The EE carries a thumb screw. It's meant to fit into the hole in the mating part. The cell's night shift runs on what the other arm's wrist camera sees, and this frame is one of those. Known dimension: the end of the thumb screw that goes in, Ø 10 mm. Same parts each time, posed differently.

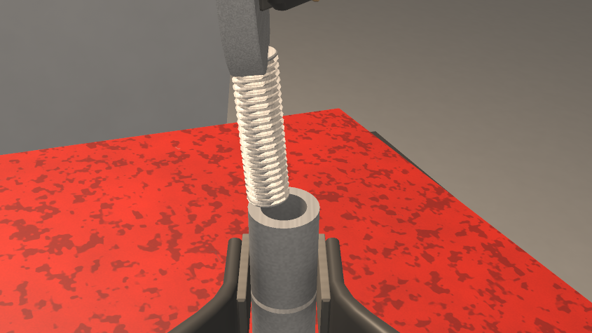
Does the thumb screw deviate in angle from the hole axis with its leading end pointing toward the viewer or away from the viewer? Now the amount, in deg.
toward, 1°
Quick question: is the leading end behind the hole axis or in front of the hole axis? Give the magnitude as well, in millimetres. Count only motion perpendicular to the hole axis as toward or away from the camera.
in front, 4.3 mm

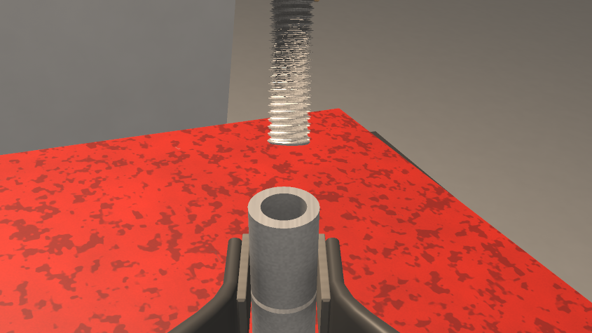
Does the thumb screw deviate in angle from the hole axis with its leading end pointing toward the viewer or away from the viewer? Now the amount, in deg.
toward, 22°
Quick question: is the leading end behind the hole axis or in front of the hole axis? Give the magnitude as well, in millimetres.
behind, 1.5 mm

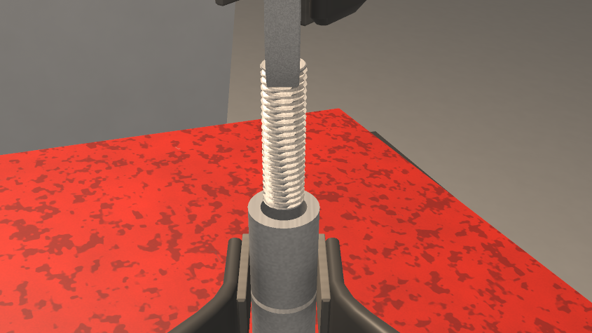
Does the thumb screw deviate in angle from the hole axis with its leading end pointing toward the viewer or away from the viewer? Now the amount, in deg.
0°
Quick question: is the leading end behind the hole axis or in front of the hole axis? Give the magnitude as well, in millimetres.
0.0 mm

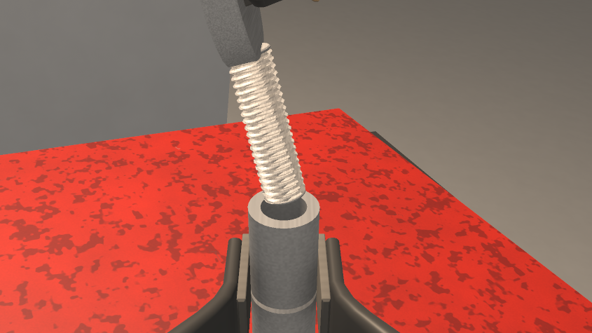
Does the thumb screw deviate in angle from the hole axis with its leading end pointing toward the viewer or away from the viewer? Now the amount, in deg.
toward, 8°
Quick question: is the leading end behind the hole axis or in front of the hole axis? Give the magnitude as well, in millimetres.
in front, 4.2 mm

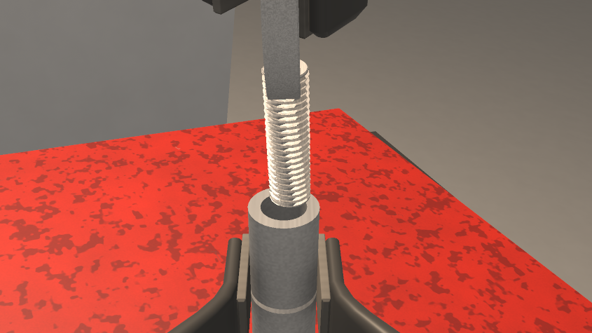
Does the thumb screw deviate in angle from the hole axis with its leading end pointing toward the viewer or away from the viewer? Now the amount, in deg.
away, 6°
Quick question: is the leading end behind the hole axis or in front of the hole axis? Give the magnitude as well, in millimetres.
behind, 1.8 mm

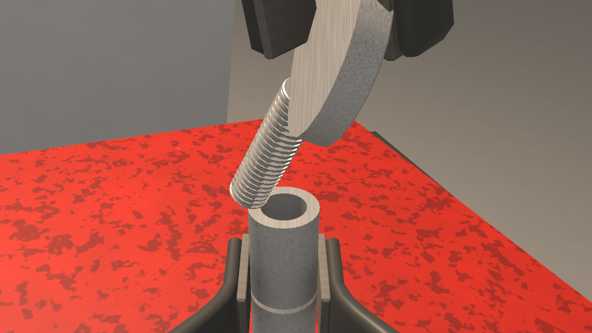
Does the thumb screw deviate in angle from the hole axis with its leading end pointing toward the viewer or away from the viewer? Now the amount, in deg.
away, 17°
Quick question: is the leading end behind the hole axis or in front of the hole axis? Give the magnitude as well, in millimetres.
behind, 2.6 mm

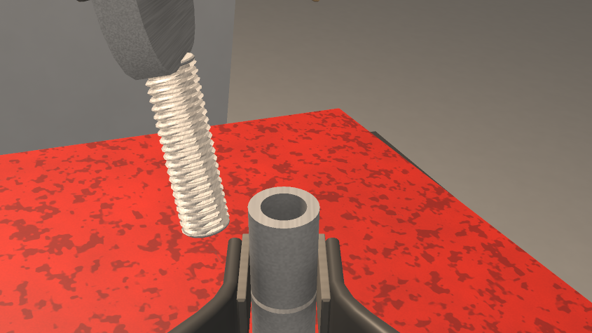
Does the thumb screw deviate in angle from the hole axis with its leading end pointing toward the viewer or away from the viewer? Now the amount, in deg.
toward, 9°
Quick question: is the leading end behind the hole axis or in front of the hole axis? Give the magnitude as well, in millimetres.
in front, 19.9 mm

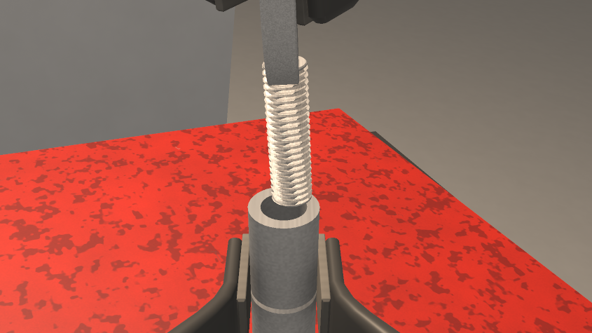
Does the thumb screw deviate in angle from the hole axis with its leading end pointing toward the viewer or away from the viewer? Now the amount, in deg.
toward, 1°
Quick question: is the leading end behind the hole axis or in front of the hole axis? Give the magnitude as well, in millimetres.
behind, 2.5 mm
